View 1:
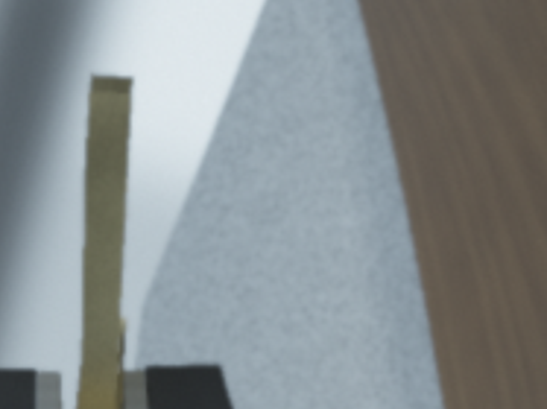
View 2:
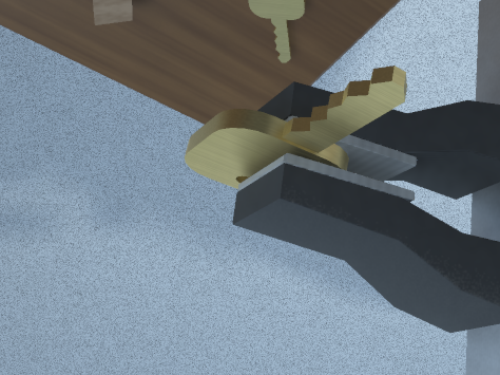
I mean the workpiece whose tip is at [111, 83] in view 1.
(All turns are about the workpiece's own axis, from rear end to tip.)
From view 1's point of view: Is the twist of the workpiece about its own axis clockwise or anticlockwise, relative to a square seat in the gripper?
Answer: Clockwise

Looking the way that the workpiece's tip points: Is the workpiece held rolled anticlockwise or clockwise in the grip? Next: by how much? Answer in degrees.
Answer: Anticlockwise, 5°

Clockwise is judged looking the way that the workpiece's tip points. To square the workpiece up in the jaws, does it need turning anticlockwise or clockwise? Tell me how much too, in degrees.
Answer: Clockwise, 5°

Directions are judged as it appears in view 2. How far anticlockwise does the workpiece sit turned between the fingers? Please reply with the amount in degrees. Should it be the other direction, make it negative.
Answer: -5
